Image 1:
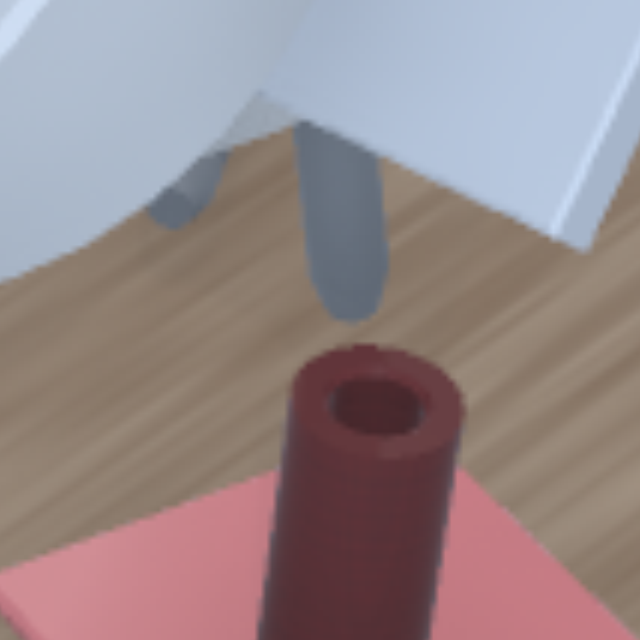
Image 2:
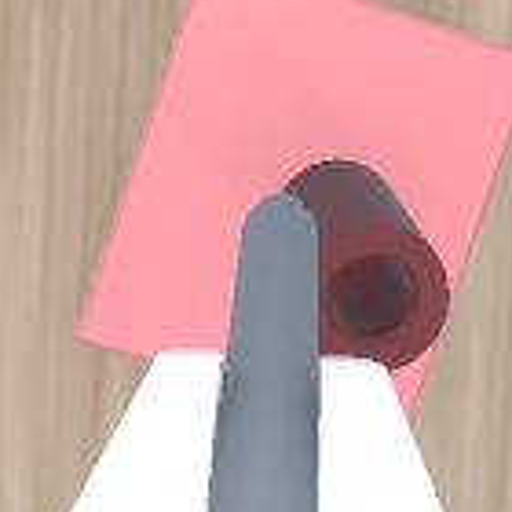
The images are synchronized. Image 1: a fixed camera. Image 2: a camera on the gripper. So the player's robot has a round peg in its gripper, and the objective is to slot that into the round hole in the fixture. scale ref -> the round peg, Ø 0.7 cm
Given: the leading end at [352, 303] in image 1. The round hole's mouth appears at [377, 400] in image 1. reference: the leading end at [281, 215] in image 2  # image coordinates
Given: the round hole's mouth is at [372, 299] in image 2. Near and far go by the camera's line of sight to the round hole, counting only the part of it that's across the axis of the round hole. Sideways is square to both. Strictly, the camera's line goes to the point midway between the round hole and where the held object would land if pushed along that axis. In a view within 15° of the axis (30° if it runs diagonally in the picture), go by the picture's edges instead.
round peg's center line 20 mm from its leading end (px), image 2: [274, 316]

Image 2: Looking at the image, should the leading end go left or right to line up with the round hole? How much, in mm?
right, 5 mm
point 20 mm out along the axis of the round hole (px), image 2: [407, 372]
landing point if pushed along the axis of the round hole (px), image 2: [280, 213]
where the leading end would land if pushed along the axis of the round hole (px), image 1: [351, 309]

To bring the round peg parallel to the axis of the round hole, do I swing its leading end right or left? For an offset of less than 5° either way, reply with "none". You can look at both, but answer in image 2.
left

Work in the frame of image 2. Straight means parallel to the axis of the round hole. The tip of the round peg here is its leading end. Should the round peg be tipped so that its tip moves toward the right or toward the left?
Its tip should move toward the left.

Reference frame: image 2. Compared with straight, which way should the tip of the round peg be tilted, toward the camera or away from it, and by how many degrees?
Away from the camera, 7°

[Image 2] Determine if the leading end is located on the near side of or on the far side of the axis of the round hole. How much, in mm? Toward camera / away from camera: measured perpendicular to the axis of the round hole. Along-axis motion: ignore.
near side, 11 mm

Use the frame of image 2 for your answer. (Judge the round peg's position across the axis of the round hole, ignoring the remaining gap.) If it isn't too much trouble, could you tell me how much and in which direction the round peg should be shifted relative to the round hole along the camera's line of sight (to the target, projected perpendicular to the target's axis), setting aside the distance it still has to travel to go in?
11 mm away from the camera
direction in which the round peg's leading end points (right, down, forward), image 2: [-0.02, -0.27, 0.96]
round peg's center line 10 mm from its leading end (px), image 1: [343, 217]
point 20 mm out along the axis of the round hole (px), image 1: [404, 214]
